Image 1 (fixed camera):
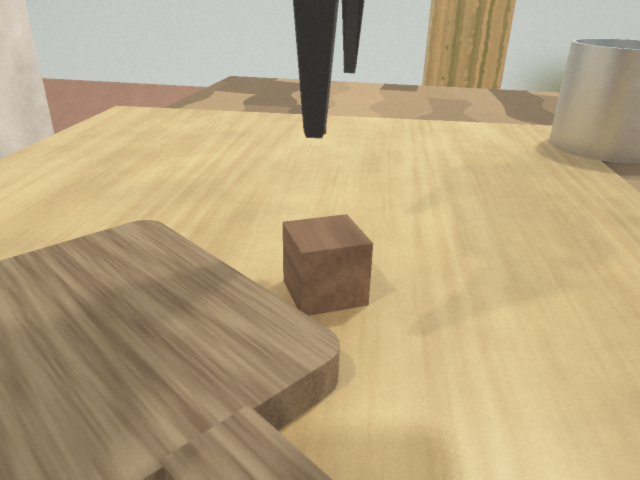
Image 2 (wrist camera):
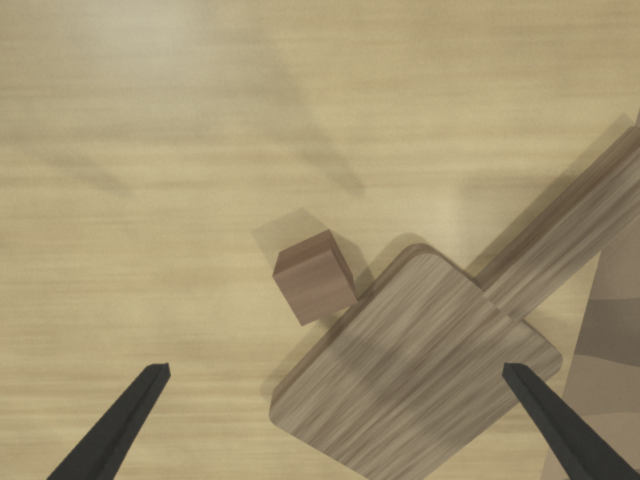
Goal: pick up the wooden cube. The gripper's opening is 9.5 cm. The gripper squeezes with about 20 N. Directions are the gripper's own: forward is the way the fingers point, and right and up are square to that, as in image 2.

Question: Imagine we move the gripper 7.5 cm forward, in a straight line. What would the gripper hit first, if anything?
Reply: The cutting board

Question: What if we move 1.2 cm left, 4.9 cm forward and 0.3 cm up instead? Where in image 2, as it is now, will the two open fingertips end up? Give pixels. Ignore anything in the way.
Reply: (188, 282) and (417, 281)

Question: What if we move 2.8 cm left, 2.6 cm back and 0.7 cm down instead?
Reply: (3, 472) and (428, 472)
